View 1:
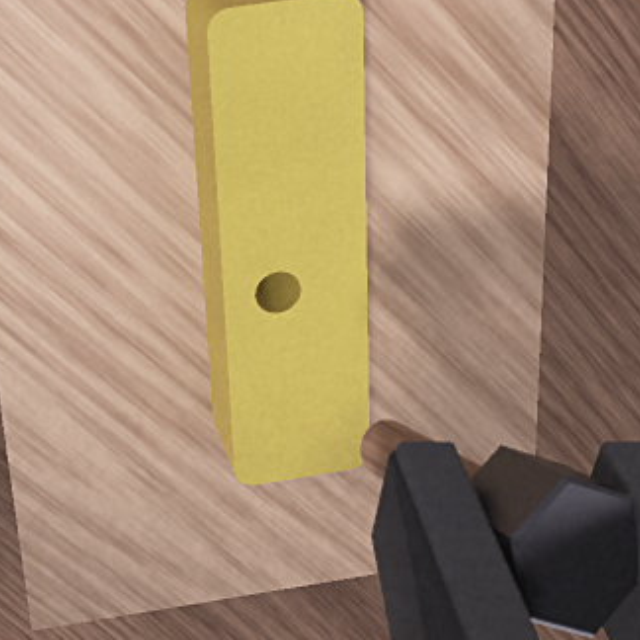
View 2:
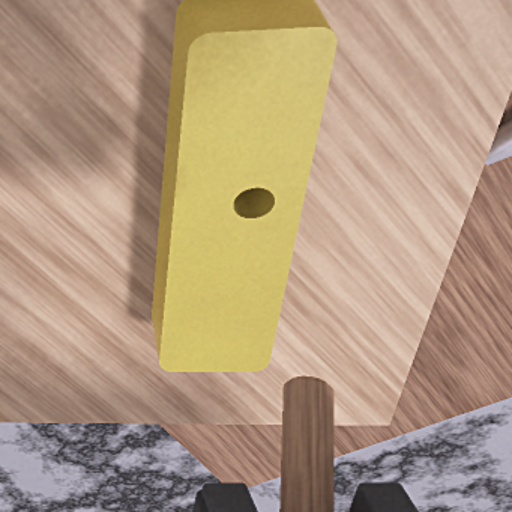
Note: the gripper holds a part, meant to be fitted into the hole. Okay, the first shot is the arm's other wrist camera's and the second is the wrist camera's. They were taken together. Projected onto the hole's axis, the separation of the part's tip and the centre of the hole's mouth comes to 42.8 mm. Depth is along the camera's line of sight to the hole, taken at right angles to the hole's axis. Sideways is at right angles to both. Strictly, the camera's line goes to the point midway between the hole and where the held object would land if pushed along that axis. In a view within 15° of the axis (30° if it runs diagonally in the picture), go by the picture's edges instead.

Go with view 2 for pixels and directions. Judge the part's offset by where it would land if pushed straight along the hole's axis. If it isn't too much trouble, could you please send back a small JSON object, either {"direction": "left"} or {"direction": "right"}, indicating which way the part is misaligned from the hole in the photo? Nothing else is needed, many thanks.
{"direction": "left"}

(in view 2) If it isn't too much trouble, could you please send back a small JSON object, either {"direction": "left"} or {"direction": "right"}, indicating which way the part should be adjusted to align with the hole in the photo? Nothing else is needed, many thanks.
{"direction": "right"}

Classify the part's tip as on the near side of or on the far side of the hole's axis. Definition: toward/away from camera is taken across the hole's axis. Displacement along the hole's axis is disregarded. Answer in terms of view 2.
far side

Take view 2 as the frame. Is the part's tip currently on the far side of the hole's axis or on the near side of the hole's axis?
far side

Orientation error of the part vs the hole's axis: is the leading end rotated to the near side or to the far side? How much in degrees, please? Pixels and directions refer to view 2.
13° to the near side

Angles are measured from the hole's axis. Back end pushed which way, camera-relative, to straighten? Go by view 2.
Toward the camera.
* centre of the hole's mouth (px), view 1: (278, 292)
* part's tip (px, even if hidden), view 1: (381, 445)
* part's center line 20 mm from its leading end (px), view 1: (480, 501)
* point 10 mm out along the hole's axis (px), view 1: (297, 324)
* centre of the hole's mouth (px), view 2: (253, 203)
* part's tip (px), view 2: (308, 383)
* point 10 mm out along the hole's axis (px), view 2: (265, 237)
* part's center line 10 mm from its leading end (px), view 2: (307, 444)
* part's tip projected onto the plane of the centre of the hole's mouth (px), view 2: (251, 211)
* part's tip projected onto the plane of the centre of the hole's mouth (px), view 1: (278, 281)

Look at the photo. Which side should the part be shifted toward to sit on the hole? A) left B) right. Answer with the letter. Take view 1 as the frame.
A

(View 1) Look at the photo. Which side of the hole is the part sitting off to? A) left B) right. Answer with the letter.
B

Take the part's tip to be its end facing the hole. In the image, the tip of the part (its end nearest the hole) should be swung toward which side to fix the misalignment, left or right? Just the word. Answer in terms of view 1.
right

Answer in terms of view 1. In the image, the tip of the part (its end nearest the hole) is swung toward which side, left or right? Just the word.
left
